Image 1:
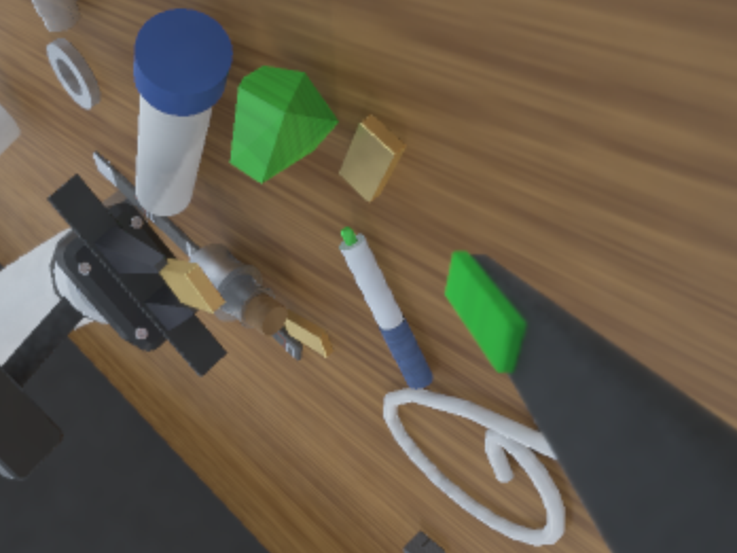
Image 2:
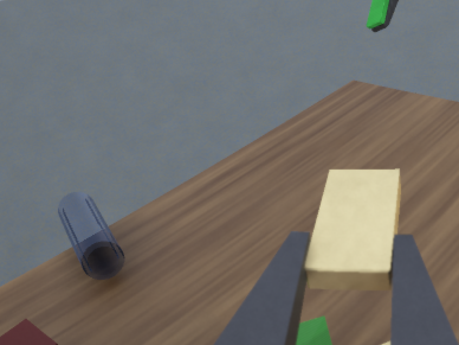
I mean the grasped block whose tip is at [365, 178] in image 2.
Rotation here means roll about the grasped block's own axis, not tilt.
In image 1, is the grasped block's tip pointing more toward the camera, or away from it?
toward
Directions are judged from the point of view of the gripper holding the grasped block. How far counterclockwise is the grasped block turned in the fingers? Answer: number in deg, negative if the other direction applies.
+3
